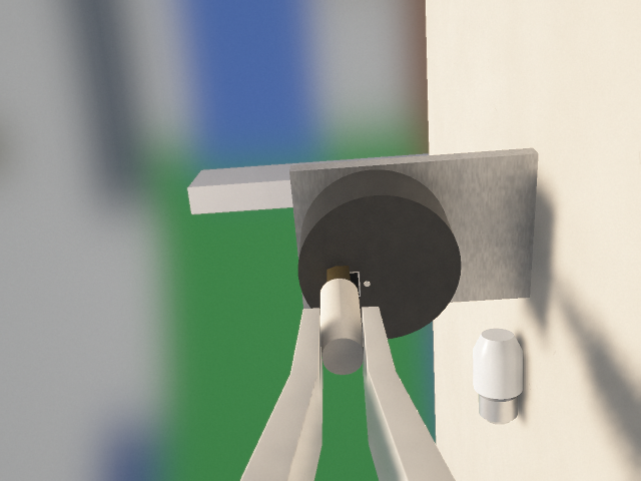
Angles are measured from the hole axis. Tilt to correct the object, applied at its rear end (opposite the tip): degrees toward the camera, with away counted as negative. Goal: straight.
2.5°

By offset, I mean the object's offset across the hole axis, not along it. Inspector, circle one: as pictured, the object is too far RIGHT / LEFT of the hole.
Left

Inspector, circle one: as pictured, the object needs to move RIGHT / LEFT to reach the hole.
Right

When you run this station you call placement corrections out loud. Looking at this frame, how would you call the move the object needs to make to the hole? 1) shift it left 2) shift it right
2

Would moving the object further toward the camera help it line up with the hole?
No
